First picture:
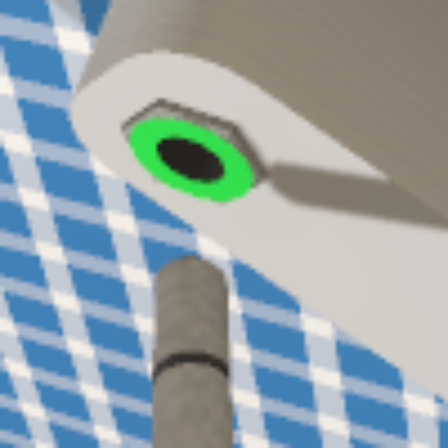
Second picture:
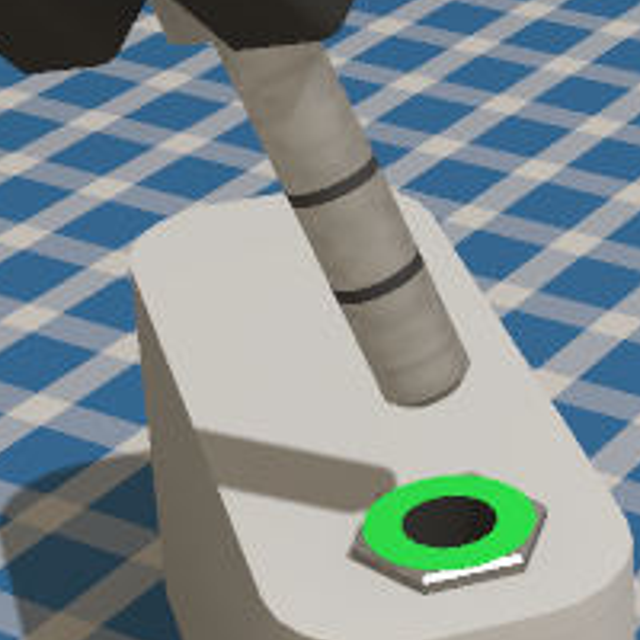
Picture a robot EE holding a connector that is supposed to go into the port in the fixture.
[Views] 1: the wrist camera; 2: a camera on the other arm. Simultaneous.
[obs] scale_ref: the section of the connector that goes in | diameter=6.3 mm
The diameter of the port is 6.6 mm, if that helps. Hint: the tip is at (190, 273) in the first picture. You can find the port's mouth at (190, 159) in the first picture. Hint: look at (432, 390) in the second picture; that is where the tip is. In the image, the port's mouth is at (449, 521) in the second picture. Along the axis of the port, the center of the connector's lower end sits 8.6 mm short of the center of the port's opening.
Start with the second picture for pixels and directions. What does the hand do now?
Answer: Tilt the connector's rear end 20 degrees to the right and 6 degrees nearer to the camera, pivoting on its tip. Move the connector 0.6 mm to the right and 3.2 mm nearer to the camera. Then push it straight in.
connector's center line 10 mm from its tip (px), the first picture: (192, 389)
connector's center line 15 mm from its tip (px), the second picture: (343, 202)
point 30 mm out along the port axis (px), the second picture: (425, 126)
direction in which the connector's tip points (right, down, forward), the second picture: [0.34, 0.87, 0.35]
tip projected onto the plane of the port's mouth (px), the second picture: (439, 497)
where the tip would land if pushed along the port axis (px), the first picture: (218, 180)
